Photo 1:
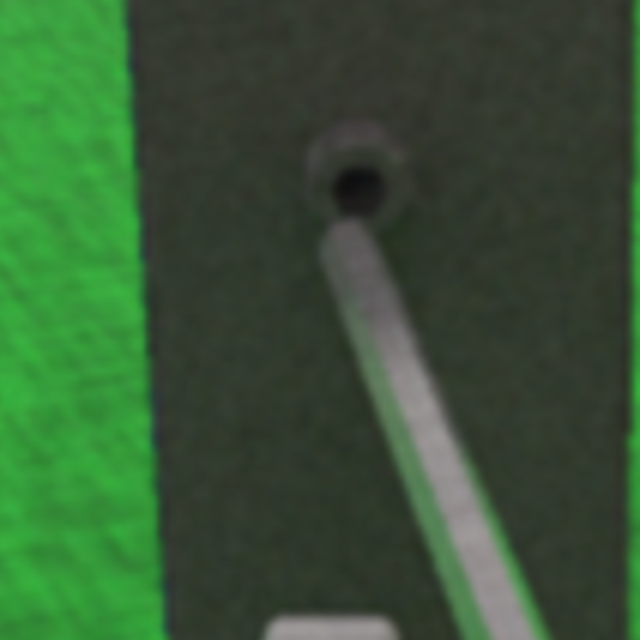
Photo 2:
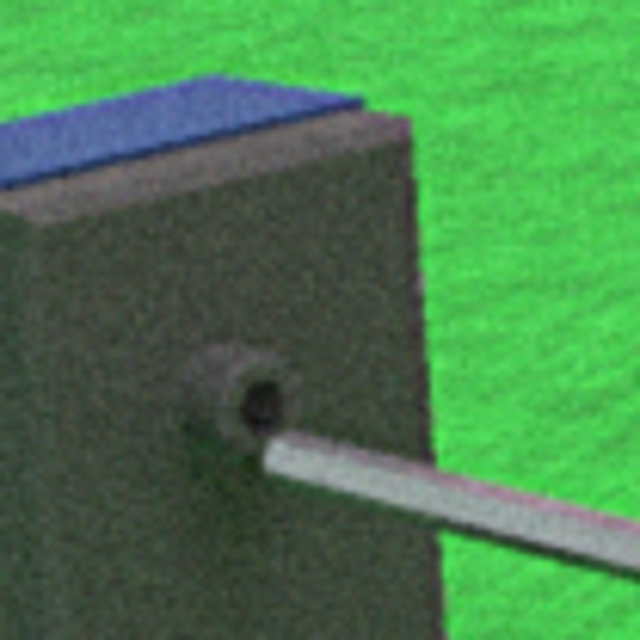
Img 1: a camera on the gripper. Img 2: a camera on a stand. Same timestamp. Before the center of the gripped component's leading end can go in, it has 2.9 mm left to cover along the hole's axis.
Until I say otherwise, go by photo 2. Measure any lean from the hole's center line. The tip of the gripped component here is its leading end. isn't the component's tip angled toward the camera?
yes
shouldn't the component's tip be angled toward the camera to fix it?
no
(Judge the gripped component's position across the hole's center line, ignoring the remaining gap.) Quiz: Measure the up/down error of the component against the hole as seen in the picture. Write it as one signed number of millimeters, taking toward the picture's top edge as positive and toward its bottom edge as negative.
-3.4 mm
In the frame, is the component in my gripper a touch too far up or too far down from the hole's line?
down
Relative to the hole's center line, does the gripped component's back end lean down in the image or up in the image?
Down
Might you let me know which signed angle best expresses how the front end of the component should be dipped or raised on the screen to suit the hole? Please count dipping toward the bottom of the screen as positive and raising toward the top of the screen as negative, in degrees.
+2°
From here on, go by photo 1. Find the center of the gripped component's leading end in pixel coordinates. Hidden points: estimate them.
(346, 243)
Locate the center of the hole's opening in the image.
(359, 191)
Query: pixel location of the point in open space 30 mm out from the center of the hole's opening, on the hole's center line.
(377, 333)
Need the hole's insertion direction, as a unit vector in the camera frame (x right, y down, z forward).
[-0.11, -0.34, 0.93]
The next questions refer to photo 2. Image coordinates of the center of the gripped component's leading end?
(279, 458)
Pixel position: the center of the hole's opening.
(263, 408)
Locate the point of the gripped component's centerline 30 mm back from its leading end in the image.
(592, 540)
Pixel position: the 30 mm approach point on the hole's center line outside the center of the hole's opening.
(535, 463)
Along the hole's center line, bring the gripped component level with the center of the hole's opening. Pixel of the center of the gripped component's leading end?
(254, 452)
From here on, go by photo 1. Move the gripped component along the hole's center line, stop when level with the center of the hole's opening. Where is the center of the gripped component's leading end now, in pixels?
(344, 231)
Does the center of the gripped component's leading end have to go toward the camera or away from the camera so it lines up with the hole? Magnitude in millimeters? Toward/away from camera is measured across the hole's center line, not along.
Toward, 3.1 mm
